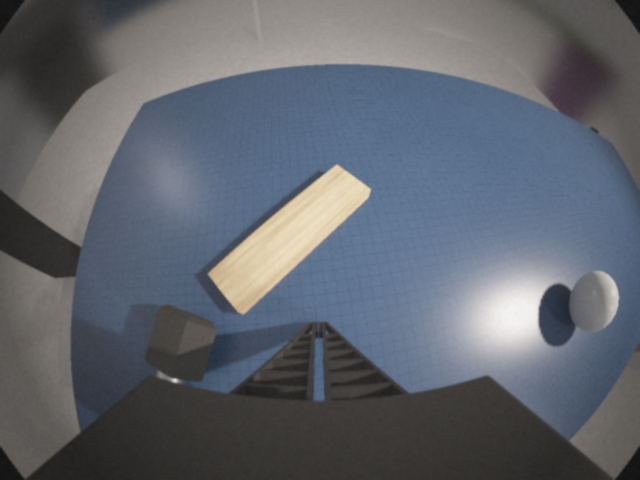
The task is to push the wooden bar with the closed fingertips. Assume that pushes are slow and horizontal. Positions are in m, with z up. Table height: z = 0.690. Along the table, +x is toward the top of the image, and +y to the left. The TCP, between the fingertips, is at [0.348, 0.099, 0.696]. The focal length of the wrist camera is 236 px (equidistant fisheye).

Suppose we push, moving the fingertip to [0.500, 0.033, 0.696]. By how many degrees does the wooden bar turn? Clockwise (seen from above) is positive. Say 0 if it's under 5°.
0

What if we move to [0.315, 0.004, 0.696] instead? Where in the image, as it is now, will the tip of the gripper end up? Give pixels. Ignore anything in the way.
[447, 359]

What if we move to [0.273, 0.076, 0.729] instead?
[360, 445]
